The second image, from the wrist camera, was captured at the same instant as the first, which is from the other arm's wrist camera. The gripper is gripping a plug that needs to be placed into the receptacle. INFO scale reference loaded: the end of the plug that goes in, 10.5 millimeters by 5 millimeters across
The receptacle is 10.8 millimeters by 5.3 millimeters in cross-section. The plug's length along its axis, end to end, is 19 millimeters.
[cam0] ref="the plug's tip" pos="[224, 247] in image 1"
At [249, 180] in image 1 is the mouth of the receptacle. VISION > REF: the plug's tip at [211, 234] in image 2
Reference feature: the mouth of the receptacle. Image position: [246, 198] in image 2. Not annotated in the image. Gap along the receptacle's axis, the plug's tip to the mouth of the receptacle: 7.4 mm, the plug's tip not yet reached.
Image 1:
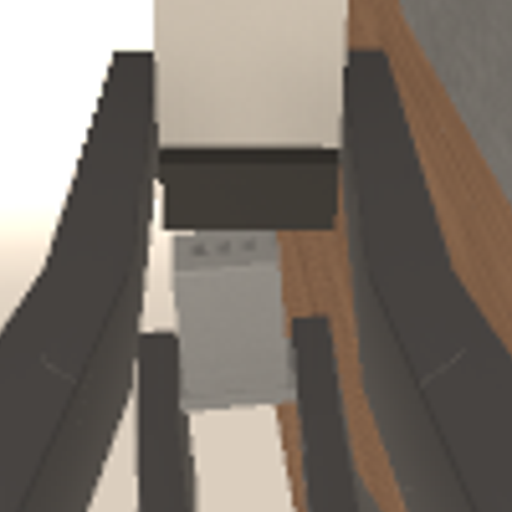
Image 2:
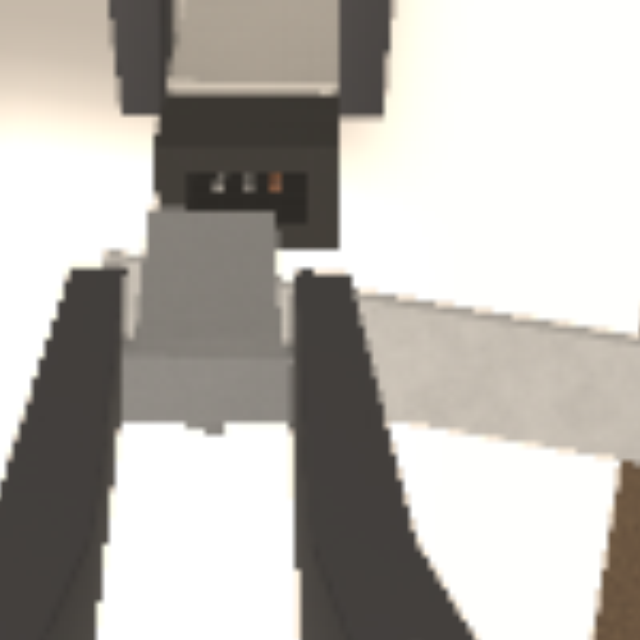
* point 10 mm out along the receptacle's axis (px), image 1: [248, 250]
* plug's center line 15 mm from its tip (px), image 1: [235, 353]
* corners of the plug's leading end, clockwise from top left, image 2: [148, 206], [275, 210], [273, 262], [147, 259]
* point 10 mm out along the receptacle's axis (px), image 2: [238, 271]
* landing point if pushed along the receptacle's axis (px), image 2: [218, 182]
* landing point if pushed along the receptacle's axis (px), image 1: [224, 195]

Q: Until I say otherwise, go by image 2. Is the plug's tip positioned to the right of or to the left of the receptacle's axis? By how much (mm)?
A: left, 3 mm

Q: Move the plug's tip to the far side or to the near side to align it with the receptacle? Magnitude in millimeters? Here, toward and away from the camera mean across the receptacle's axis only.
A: far side, 1 mm

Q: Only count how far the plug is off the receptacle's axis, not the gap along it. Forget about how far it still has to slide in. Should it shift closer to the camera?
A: No

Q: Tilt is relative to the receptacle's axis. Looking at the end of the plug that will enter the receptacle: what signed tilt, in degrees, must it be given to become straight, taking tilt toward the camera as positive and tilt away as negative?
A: 3.7°

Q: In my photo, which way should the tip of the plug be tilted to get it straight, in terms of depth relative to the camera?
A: Toward the camera

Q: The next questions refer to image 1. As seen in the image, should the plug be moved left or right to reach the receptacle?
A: Right

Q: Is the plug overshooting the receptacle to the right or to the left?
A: left
